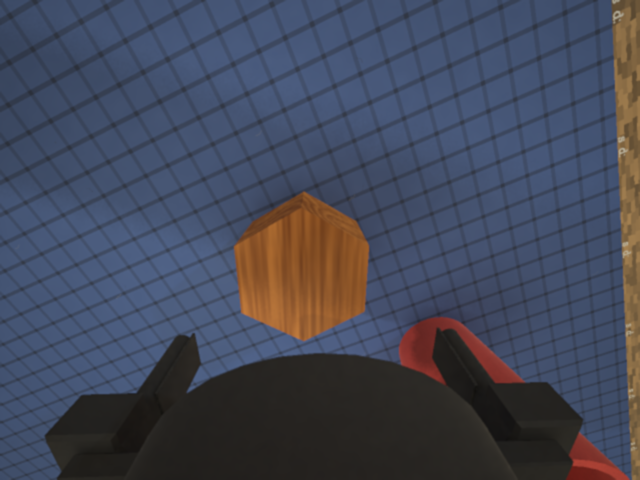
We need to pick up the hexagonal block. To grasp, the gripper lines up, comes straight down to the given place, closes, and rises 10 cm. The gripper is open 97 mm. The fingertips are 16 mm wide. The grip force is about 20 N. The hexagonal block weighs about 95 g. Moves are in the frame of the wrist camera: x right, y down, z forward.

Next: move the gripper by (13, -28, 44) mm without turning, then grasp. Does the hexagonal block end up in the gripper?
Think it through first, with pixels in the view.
Open fingertips: (256, 268) and (425, 265)
Their height above the table: 24 mm
Way in: a finger hits the hexagonal block at (250, 297).
Answer: No.

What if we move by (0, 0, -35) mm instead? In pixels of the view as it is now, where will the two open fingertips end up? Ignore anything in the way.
(142, 398) and (484, 388)

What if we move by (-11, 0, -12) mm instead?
(155, 361) and (418, 354)

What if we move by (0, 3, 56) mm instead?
(239, 316) and (396, 313)

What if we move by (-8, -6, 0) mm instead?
(178, 333) and (414, 328)

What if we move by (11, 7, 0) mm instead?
(226, 365) and (461, 359)

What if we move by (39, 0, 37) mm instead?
(300, 321) and (477, 317)

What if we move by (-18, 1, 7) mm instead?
(162, 345) and (385, 339)

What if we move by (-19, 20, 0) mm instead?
(150, 397) and (387, 391)
